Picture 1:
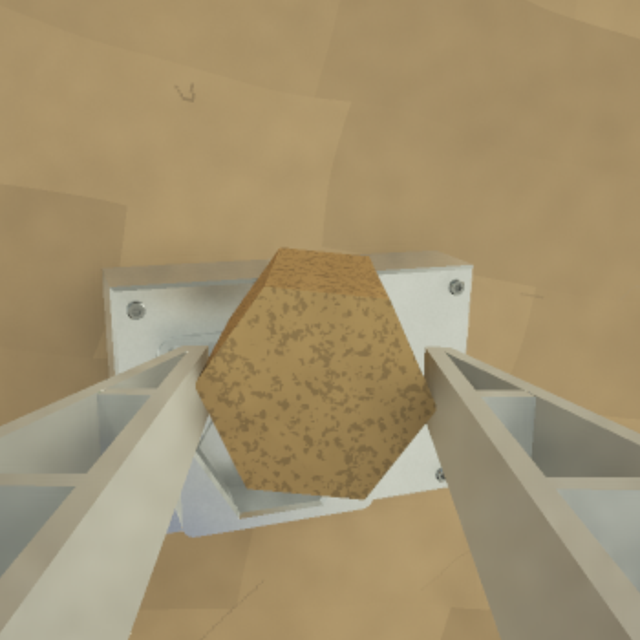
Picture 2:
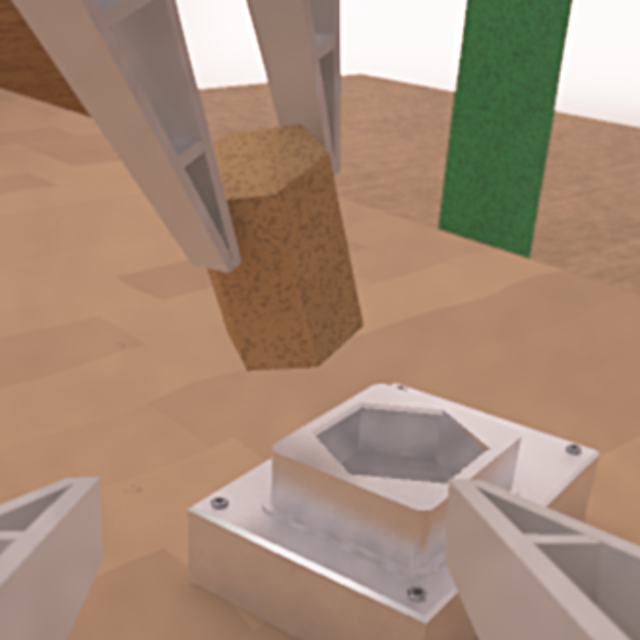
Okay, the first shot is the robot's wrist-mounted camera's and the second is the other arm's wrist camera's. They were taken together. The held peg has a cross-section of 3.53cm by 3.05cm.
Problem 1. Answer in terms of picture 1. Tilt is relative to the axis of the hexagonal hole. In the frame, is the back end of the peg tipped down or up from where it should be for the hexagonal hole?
up

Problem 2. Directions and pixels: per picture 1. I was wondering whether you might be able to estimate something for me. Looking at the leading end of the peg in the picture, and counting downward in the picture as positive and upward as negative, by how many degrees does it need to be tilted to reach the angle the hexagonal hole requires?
-4°

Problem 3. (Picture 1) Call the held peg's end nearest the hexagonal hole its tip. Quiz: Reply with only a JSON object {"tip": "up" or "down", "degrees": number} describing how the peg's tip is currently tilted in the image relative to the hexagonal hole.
{"tip": "down", "degrees": 4}

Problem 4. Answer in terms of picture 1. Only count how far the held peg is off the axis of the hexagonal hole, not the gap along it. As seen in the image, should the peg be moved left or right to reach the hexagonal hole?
Left

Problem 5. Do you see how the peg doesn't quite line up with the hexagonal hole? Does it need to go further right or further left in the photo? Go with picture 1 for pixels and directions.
It needs to go further left.

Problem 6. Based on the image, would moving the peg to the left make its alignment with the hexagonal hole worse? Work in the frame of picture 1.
No

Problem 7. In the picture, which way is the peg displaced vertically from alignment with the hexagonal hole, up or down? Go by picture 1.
Up

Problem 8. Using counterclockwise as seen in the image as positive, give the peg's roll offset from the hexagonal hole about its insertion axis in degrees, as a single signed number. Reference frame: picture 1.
-6

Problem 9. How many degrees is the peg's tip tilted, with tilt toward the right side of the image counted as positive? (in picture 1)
20°

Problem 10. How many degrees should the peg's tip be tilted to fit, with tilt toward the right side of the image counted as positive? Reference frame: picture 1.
-20°

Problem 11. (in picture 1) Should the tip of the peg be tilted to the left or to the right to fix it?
The tip should be tilted to the left.
